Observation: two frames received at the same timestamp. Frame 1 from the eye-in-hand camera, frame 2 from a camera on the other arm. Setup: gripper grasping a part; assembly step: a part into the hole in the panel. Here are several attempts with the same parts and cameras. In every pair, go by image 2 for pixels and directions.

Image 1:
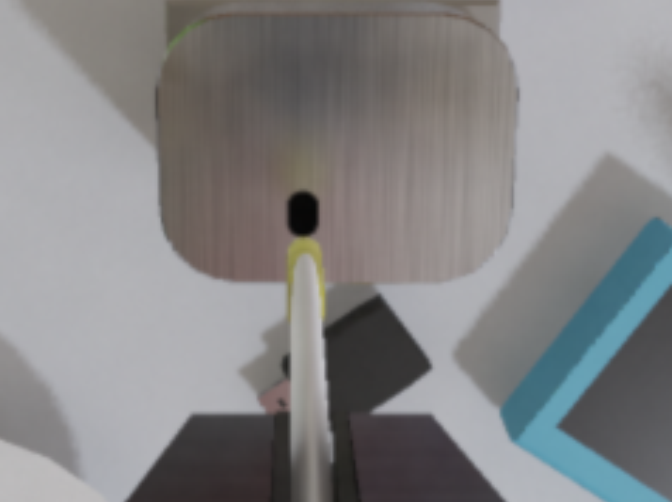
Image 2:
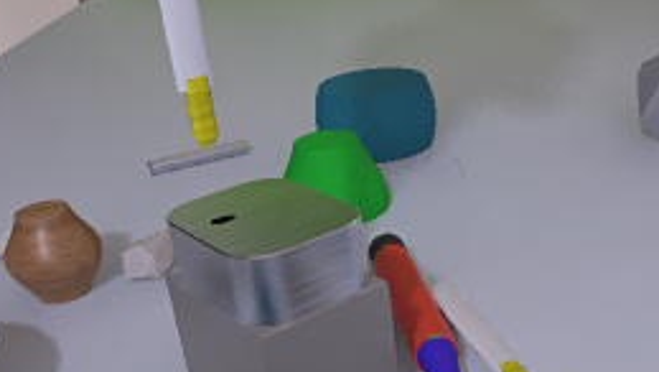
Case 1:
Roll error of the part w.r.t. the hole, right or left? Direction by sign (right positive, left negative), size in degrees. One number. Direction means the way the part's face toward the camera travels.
0

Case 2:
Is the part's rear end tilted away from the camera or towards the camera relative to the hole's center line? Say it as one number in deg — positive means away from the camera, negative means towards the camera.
0

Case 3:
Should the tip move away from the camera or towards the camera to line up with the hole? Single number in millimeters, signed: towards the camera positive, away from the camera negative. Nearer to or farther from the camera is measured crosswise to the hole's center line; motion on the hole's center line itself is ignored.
0
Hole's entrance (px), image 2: [223, 219]
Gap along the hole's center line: 22 mm

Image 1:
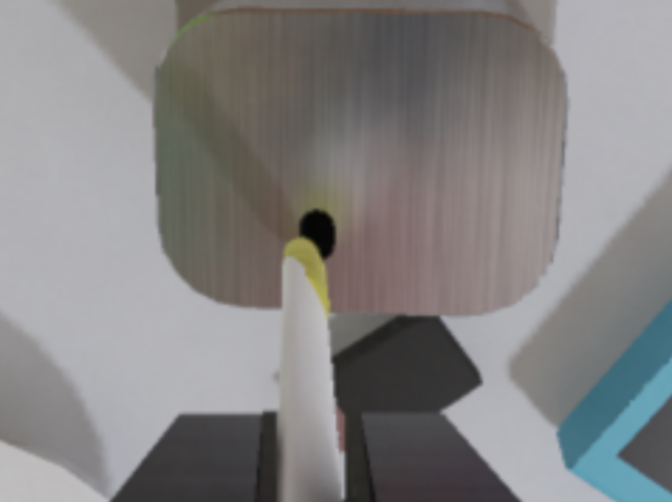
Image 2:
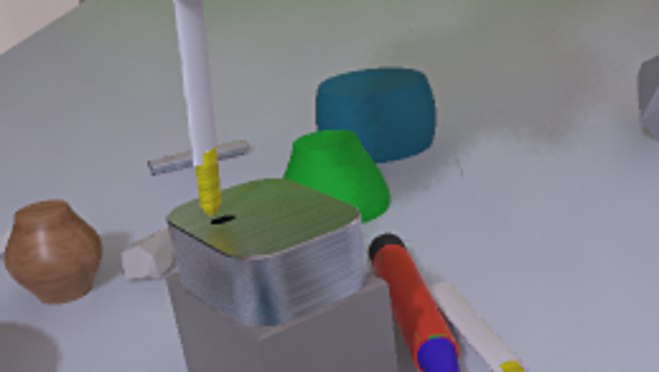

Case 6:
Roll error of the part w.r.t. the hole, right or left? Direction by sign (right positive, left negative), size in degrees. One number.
25

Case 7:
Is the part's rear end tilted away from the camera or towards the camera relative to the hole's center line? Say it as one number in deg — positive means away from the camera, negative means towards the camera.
-4
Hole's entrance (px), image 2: [223, 219]
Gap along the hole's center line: 2 mm

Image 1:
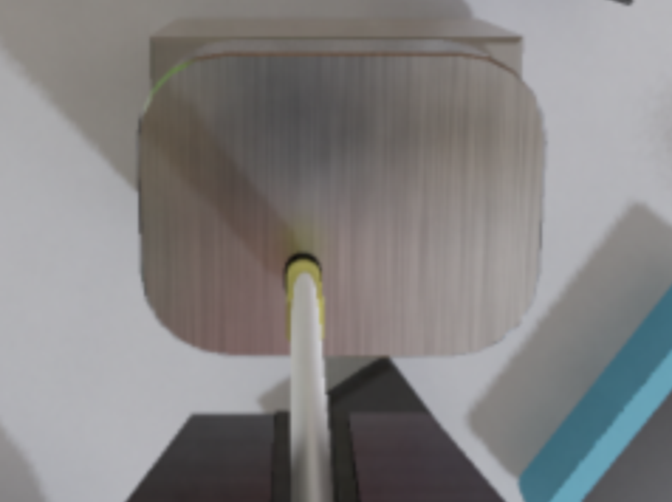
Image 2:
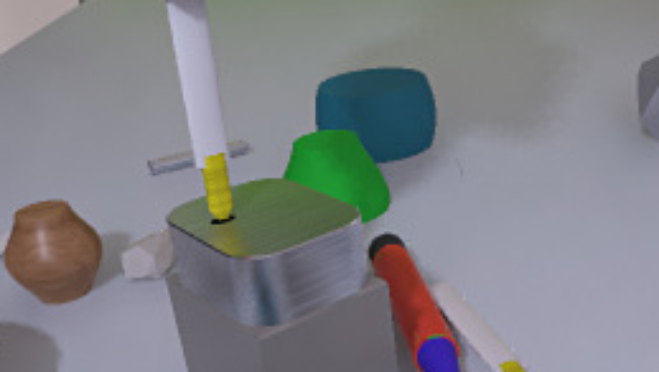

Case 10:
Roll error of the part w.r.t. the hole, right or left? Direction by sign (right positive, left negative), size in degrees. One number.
0

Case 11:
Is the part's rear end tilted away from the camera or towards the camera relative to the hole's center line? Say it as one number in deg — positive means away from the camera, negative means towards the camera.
1

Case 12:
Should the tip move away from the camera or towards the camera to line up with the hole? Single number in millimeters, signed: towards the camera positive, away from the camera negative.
0
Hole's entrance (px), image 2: [223, 219]
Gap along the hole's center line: 1 mm

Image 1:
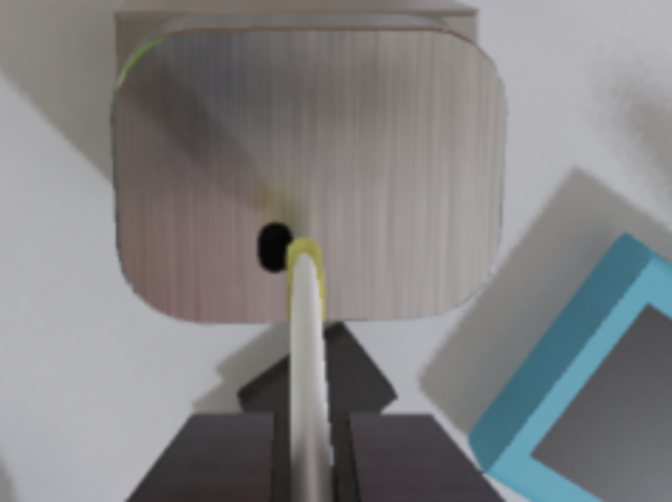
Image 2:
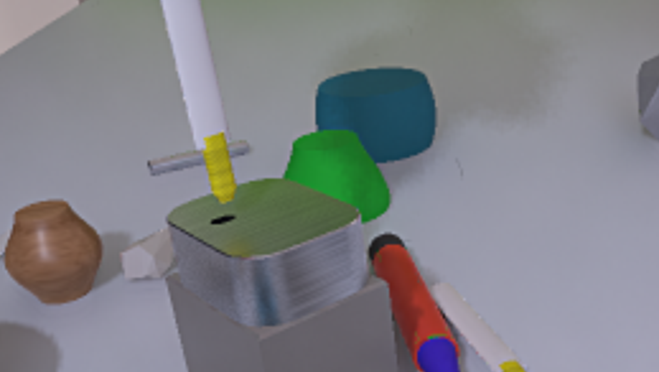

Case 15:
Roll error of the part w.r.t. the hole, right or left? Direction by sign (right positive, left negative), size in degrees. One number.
1

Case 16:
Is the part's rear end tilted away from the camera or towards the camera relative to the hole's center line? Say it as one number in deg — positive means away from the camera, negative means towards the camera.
4

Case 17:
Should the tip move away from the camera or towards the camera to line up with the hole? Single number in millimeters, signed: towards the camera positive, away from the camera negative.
-3
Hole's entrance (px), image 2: [223, 219]
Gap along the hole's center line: 7 mm
